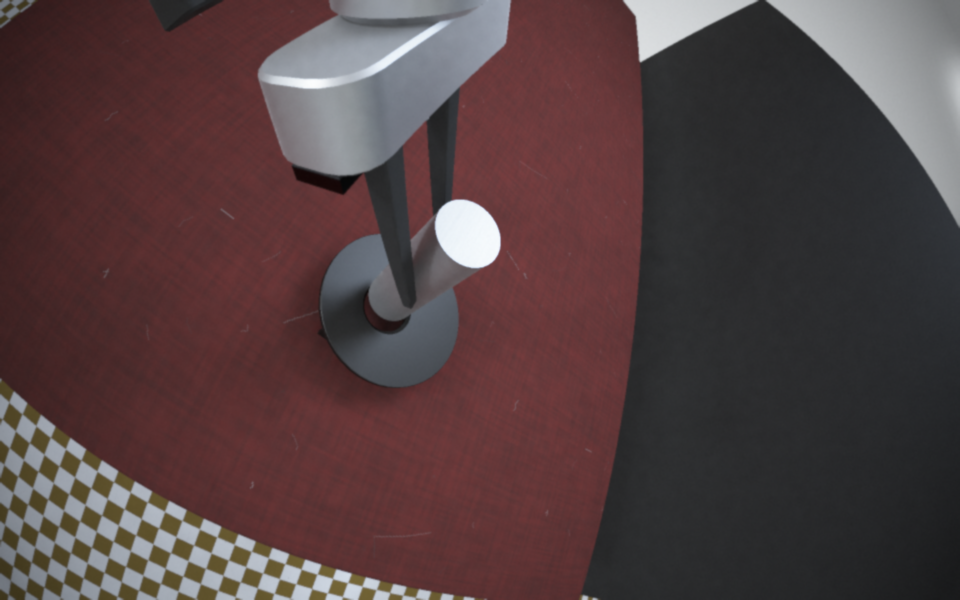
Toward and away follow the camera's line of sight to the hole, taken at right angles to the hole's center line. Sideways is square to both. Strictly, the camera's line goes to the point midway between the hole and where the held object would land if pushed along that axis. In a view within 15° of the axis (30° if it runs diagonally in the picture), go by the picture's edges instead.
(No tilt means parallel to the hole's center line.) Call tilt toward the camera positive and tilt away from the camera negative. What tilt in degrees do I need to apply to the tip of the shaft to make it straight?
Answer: +8°
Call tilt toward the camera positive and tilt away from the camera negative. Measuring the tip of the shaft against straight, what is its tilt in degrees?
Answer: -8°
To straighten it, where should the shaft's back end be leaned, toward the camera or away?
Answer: It should be leaned away from the camera.
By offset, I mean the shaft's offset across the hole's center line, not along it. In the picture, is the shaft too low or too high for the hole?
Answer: It's too high in the picture.
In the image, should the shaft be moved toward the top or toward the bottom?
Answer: Bottom
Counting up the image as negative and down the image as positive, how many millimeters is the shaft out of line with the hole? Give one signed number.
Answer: -5 mm
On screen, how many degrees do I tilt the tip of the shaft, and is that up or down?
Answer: 5°, up
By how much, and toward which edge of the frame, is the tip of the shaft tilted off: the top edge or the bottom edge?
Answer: 5° toward the bottom edge
